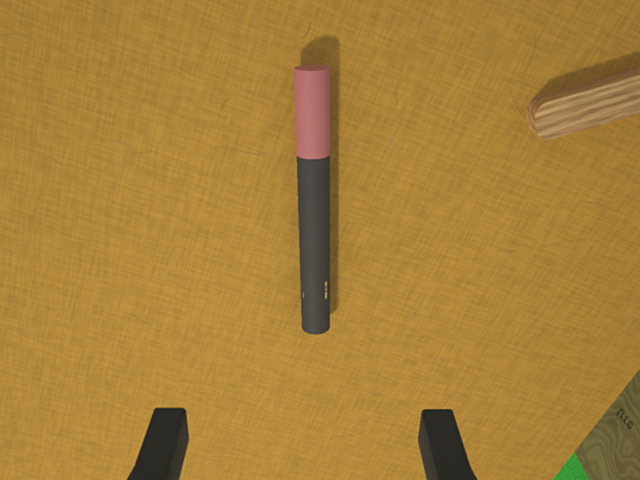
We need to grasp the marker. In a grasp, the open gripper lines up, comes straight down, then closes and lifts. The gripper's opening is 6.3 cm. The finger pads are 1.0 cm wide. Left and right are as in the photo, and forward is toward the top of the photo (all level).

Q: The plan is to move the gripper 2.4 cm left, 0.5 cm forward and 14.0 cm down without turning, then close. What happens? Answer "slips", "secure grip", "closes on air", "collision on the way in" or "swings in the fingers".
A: collision on the way in

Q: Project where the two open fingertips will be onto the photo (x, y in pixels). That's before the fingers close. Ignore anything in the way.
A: (192, 205) and (321, 207)

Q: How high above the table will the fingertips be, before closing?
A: 1.3 cm

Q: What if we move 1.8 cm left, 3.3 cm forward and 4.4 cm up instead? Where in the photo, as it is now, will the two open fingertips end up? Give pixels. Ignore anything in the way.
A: (15, 471) and (377, 472)

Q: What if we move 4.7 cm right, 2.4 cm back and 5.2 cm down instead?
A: (347, 368) and (514, 369)

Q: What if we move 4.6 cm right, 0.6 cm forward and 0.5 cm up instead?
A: (358, 418) and (598, 419)

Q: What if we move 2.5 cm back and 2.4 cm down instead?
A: (210, 427) and (400, 427)
